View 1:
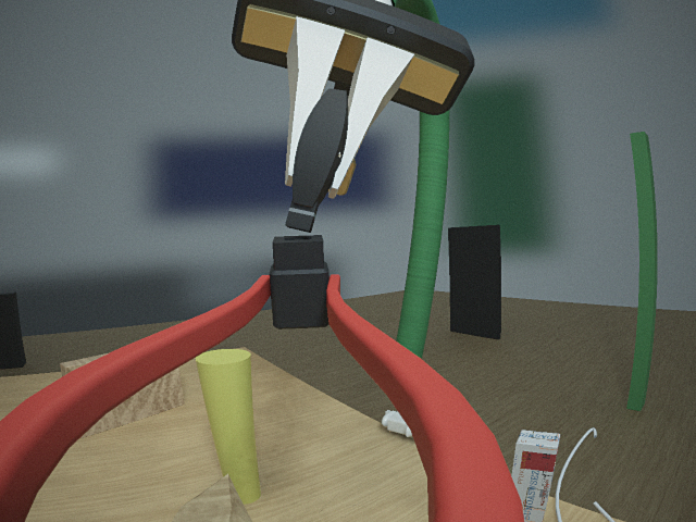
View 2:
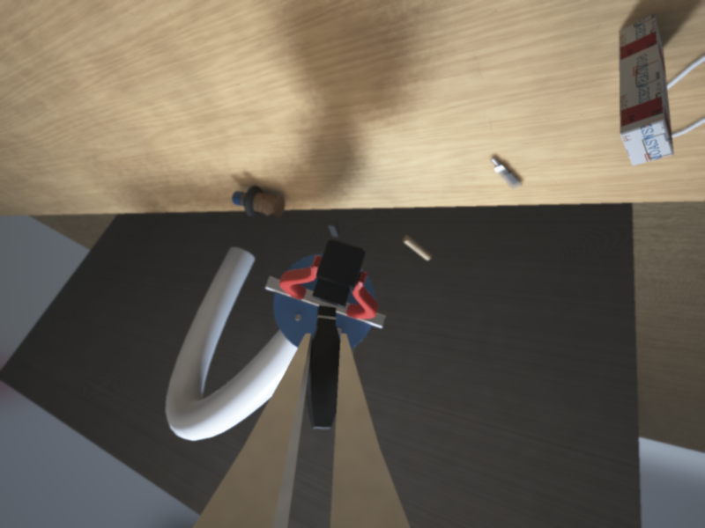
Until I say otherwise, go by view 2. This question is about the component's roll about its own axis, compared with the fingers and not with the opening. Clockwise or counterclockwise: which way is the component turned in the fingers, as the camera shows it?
clockwise
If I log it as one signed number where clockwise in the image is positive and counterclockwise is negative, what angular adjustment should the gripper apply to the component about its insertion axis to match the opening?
-15°
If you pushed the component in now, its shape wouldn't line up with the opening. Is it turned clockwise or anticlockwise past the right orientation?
It's turned clockwise past it.
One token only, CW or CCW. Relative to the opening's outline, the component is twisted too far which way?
CW
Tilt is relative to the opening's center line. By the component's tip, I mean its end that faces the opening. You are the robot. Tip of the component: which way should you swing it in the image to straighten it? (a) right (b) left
a
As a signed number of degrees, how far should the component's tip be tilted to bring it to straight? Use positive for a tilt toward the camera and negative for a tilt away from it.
+21°
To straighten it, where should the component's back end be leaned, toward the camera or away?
It should be leaned away from the camera.
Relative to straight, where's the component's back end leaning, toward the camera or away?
It's leaning toward the camera.
